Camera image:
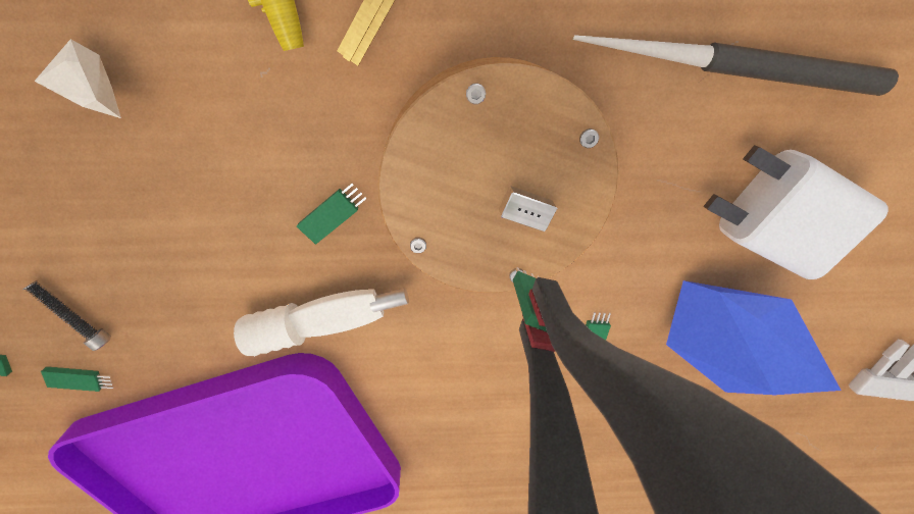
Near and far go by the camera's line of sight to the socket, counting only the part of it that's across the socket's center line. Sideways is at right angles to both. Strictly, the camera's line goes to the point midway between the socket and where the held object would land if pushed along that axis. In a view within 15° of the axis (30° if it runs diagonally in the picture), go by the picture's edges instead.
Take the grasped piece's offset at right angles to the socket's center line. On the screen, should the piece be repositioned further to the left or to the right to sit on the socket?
It should be repositioned further to the right.
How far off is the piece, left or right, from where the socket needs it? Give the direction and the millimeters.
8.3 mm left
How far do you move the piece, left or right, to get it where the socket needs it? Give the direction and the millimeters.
8.3 mm right
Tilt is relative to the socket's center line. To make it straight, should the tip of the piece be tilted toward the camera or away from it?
The tip should be tilted 6° toward the camera.
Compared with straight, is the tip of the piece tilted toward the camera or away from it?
The tip is tilted 6° away from the camera.
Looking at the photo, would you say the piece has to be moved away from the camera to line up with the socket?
No
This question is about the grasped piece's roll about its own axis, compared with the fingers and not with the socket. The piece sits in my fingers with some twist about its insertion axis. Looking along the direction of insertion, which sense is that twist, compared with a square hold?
Clockwise
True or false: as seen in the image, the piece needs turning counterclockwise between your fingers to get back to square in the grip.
True
